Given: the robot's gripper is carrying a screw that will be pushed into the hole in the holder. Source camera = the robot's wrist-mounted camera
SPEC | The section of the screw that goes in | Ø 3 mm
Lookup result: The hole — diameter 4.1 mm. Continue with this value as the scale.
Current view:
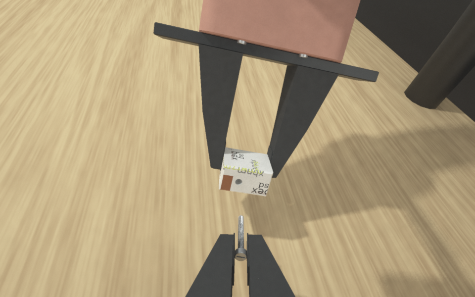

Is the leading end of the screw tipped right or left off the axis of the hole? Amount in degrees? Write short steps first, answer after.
Leading end at (241, 217)
20 mm back along its center line: (240, 245)
If it were straight, that would be at (243, 245)
The difference has a component of 2.2 px left
At about 2.12 px/mm, that's 2.2 / 2.12 = 1.0 mm
Its back end leans asin(1.0 / 20) = 3° that way, so its leading end points right
Final answer: 3° right
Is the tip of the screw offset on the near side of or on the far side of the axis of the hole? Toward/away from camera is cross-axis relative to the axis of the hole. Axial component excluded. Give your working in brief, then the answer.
Leading end at (241, 217), hole at (238, 182)
Gap along the axis ≈ 17.8 mm
Pushed straight in, it lands at (239, 197)
Its miss has a component of 15.5 px to the far side
Scale that way ≈ 1.4 px/mm
Offset = 15.5 / 1.4 = 11.1 mm
Final answer: far side
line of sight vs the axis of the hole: 33°
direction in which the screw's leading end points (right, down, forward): [0.02, -0.43, 0.90]
